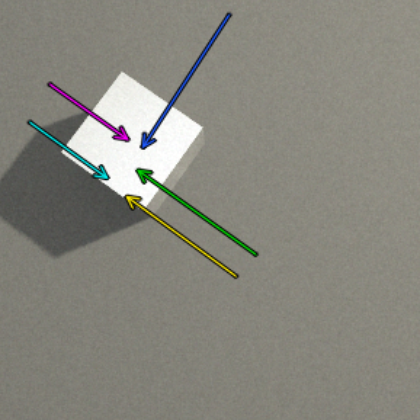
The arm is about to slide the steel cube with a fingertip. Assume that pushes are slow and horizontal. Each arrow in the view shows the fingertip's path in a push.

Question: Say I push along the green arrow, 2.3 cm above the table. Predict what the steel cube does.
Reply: It slides, and turns clockwise by about 20° (seen from above).
